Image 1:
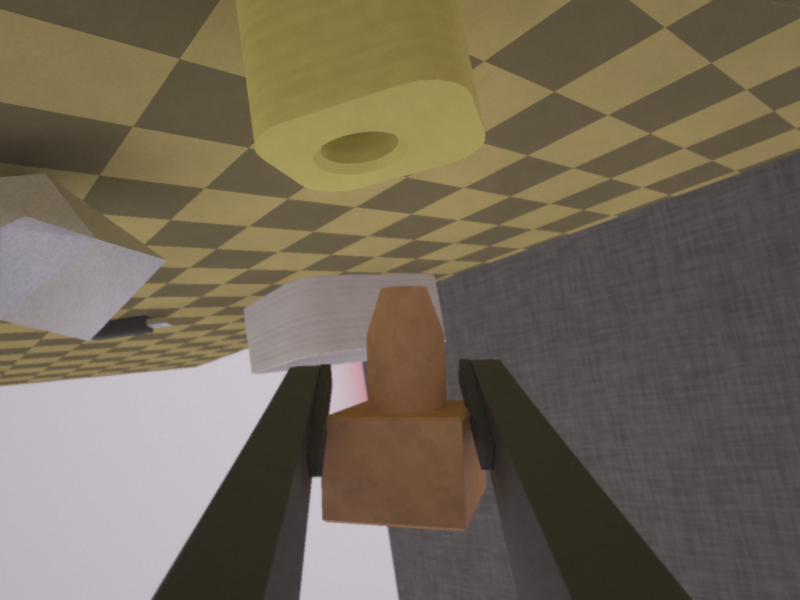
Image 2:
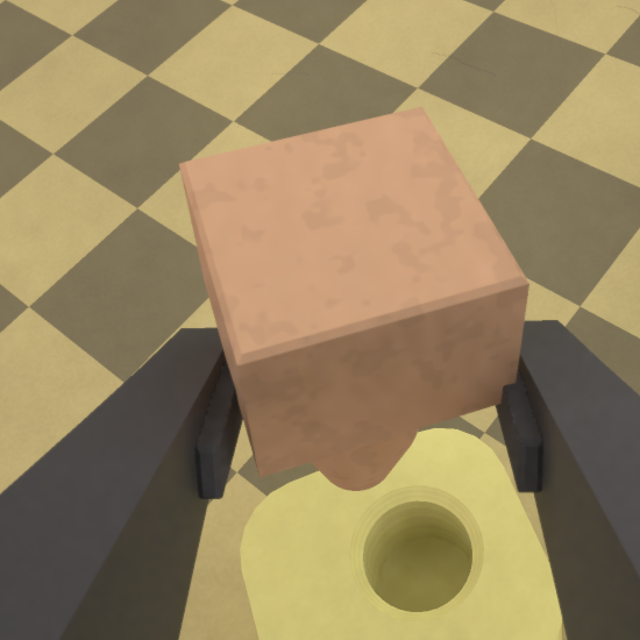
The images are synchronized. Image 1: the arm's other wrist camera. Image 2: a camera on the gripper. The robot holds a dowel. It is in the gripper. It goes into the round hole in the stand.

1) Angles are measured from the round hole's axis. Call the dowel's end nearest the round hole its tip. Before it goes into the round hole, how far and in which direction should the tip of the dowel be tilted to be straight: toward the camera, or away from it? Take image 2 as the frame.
4° away from the camera

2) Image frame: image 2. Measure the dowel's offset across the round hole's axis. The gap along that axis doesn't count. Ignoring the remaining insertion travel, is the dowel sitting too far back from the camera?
Yes.

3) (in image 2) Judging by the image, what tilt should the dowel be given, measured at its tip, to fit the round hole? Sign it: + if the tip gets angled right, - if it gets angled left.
9°

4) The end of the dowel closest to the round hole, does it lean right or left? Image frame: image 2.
It leans left.

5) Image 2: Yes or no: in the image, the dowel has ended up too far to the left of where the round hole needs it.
Yes

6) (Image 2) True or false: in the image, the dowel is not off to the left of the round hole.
False

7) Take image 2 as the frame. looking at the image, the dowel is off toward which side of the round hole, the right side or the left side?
the left side
